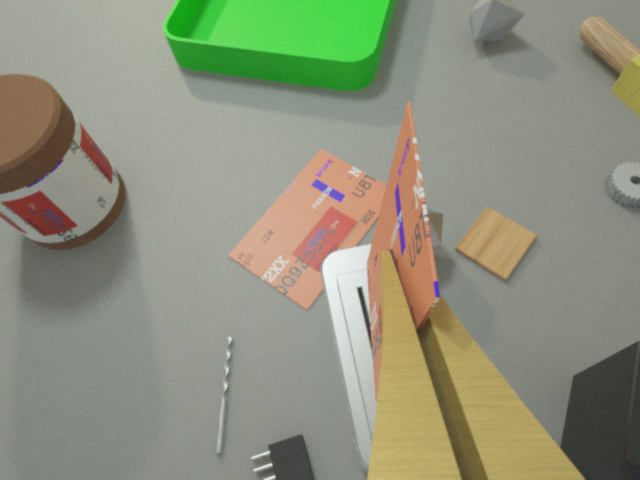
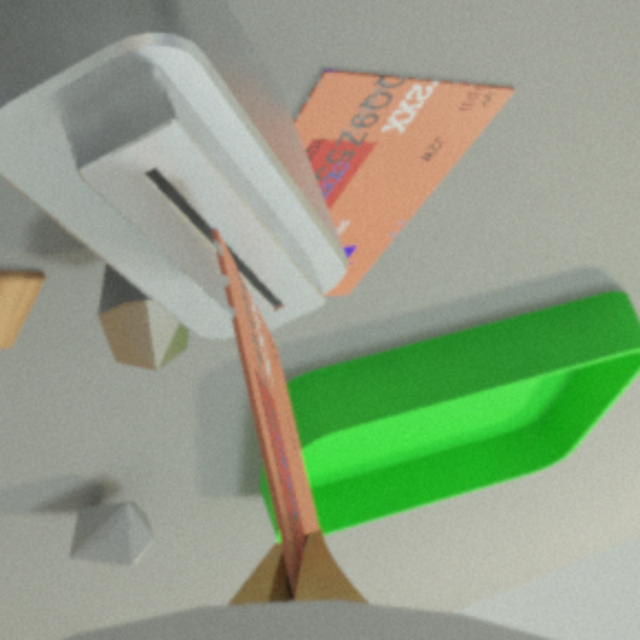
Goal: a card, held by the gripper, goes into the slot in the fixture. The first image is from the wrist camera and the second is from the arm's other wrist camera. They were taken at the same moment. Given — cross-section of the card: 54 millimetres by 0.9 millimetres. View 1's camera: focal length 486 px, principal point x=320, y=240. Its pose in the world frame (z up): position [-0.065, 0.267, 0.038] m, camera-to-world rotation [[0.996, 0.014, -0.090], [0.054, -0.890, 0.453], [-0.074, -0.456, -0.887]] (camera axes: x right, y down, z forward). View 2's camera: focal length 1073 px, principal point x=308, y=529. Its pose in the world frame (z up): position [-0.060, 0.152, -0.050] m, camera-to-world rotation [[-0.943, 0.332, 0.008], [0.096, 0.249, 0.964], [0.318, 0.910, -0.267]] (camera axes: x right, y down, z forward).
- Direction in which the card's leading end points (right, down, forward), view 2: [-0.22, -0.96, 0.19]
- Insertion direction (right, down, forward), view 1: [0.07, 0.46, 0.89]
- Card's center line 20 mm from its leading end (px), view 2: x=272, y=401
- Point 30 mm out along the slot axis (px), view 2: x=279, y=406
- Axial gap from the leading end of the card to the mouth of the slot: 4.7 mm
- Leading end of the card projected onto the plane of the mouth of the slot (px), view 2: x=240, y=272
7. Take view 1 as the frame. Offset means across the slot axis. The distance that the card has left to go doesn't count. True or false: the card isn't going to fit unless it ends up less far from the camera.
True
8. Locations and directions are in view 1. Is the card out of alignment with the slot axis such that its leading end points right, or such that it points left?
Left
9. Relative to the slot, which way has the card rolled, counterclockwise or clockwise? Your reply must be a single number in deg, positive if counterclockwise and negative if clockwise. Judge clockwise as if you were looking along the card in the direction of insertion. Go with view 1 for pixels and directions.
-10
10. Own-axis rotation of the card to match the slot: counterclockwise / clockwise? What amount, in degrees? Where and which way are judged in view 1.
10 deg counterclockwise
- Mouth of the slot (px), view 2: x=223, y=249
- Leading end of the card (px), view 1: x=371, y=327
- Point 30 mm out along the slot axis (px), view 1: x=377, y=330
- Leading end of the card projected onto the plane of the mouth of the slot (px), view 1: x=371, y=331
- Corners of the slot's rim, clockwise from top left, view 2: x=146, y=177, x=156, y=171, x=282, y=305, x=273, y=309
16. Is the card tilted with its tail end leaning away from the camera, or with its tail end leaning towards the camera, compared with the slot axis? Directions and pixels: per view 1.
Away
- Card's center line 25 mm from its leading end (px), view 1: x=381, y=299
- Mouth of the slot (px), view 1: x=375, y=354
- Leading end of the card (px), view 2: x=248, y=294
